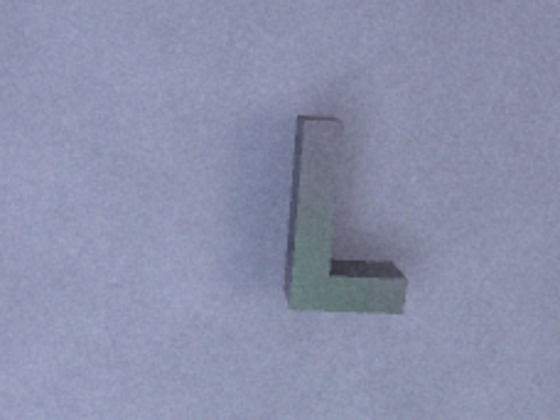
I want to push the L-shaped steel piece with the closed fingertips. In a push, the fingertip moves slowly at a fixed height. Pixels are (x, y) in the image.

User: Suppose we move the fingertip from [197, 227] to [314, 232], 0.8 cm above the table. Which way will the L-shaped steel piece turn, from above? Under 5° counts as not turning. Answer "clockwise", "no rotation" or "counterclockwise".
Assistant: no rotation
